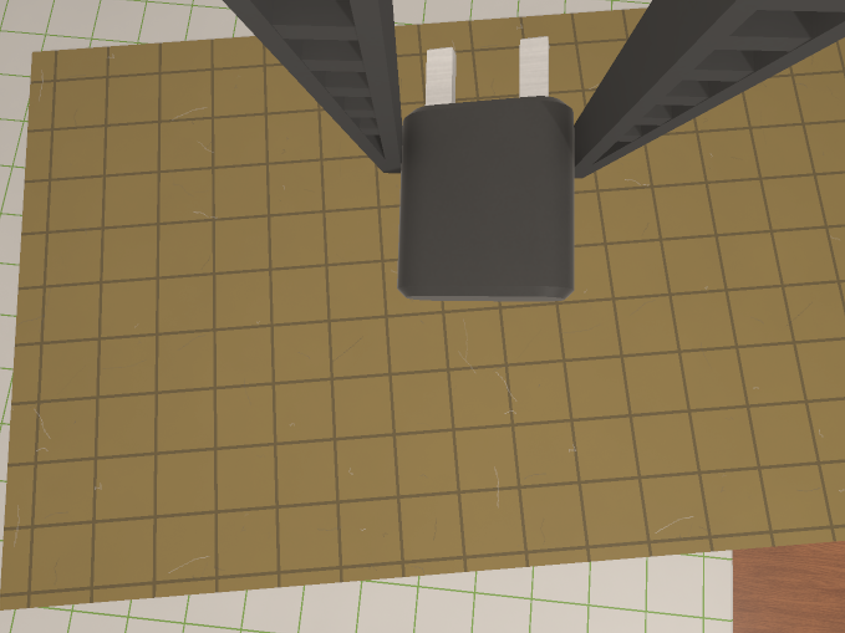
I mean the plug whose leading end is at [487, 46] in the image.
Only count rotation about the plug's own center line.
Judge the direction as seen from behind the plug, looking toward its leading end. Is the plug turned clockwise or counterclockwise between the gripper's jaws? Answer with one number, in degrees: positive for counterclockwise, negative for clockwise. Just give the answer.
15

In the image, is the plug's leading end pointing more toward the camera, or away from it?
away

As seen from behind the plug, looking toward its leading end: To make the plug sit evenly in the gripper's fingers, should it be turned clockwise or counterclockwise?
clockwise
